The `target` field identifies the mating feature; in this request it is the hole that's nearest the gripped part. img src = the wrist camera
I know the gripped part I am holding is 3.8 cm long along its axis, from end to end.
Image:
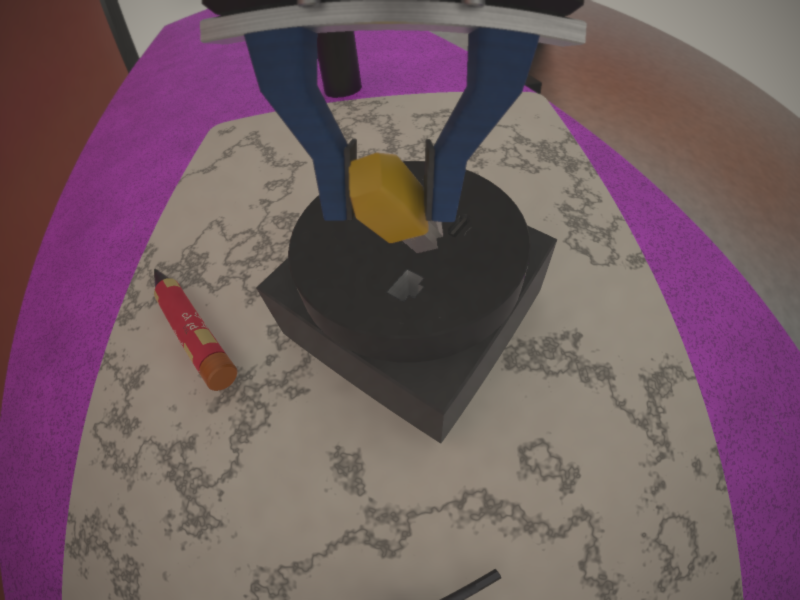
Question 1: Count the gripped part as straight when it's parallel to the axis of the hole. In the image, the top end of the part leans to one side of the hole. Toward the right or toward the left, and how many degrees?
Toward the left, 21°

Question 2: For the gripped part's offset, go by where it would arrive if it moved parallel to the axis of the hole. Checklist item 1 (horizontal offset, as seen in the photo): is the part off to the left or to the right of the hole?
Right

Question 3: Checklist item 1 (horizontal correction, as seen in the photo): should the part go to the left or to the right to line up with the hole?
Left

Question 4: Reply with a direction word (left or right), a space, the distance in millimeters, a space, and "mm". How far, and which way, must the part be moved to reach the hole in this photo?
left 8 mm

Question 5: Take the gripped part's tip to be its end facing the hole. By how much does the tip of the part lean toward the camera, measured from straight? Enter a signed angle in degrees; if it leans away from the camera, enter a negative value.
-21°

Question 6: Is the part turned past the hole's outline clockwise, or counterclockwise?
counterclockwise

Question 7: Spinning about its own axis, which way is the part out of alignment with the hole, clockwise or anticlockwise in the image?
It's out anticlockwise.
